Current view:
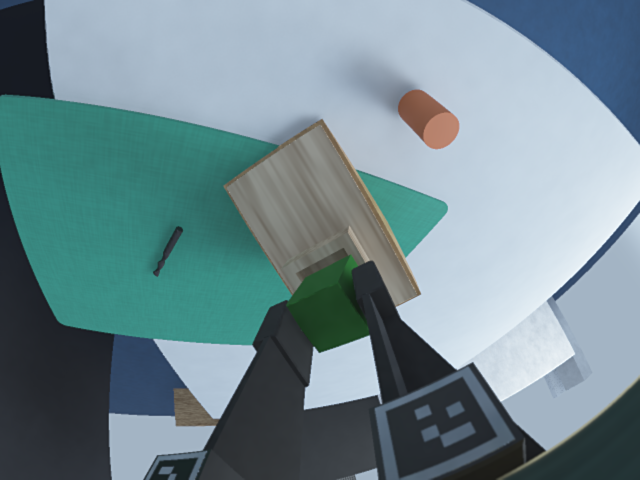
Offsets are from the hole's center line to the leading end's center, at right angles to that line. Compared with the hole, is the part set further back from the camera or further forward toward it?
Further forward

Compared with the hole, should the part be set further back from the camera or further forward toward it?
Further back

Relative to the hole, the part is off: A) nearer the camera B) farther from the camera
A

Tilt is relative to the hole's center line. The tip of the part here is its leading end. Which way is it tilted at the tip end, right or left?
right

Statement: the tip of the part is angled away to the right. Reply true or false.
true

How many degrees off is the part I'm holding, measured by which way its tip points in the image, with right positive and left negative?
6°

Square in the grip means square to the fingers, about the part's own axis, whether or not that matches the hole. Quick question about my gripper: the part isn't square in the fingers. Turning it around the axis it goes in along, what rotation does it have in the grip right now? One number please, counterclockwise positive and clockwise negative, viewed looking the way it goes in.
5°

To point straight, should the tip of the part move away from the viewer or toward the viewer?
away

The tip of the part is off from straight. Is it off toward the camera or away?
toward

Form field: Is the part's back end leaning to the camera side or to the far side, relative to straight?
The back end leans 5° to the far side.

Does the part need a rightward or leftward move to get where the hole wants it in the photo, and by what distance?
Leftward, 4.8 mm

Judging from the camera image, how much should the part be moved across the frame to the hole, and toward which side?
4.8 mm toward the left

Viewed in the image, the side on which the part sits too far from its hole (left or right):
Right
